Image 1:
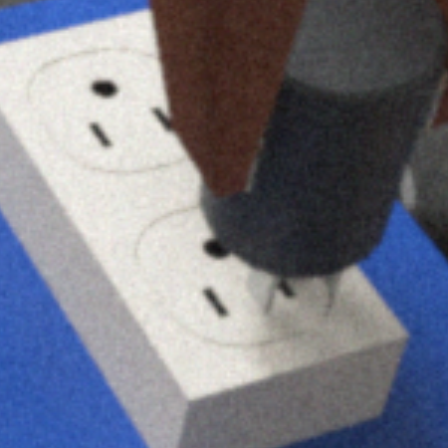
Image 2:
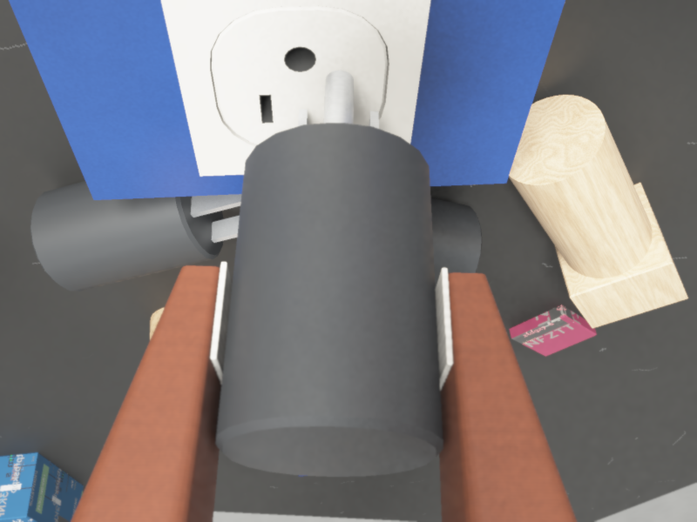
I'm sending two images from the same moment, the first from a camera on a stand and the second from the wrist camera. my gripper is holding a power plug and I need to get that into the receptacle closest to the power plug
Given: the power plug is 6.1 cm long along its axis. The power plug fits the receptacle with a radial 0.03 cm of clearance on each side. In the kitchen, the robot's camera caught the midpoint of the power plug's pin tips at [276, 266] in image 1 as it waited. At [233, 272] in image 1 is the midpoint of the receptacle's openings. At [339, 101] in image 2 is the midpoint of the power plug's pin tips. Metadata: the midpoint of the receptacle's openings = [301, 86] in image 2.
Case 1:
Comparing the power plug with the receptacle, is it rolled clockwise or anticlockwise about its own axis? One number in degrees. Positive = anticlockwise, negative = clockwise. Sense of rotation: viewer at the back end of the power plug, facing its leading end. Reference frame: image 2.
0

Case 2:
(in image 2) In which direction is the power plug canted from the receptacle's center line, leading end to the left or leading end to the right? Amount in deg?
Right, 5°
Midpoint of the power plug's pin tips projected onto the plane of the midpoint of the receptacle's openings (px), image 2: [338, 95]
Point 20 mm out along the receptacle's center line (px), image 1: [255, 188]
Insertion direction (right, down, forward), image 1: [-0.05, 0.69, 0.72]
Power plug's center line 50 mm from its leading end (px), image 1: [330, 70]
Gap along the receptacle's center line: 1.5 mm
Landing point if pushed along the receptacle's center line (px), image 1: [274, 272]

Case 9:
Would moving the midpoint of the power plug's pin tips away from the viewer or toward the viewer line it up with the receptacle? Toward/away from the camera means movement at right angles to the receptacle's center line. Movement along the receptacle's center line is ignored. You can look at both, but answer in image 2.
Toward

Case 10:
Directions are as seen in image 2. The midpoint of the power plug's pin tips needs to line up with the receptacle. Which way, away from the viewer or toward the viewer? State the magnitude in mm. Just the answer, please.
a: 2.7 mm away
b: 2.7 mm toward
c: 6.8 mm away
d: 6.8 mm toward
b
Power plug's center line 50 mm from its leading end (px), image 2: [331, 373]

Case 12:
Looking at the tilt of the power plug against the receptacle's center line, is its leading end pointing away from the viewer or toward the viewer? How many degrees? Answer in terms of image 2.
Toward, 5°

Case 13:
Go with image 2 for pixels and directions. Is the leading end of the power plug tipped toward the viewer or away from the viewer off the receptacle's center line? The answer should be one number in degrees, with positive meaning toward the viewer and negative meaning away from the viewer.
5
